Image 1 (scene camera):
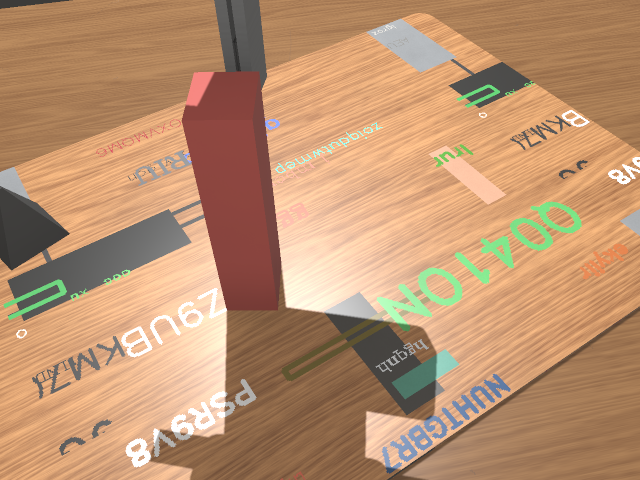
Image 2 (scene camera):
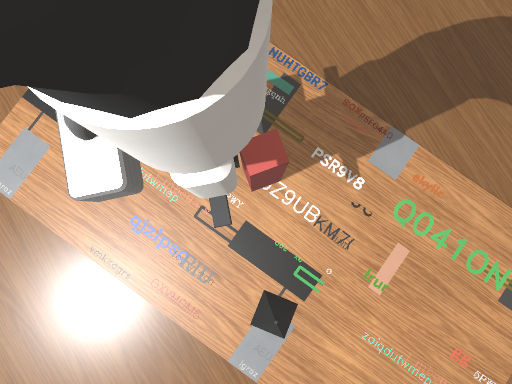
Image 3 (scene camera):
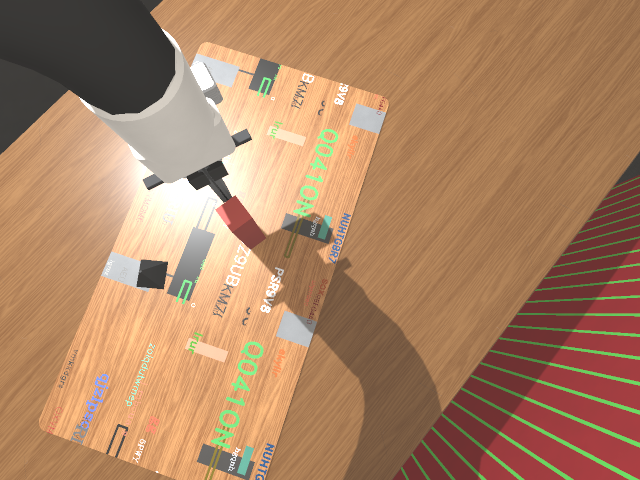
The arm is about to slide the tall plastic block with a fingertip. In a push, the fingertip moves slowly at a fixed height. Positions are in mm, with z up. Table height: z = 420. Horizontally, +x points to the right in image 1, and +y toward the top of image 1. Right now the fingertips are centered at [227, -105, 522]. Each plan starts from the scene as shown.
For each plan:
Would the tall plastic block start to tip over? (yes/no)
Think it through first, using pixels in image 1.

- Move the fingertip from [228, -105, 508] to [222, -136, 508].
Center of mass: [241, 205]
Path: [252, 113] to [234, 159]
The push is 88 mm up, and the edge of the base is 16 mm past the center of mass.
Tipping takes table friction over about 0.2, and most tables have more.
Answer: yes

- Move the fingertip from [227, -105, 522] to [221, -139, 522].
Center of mass: [241, 205]
Path: [249, 89] to [228, 139]
The push is 102 mm up, and the edge of the base is 17 mm past the center of mass.
Tipping takes table friction over about 0.2, and most tables have more.
Answer: yes
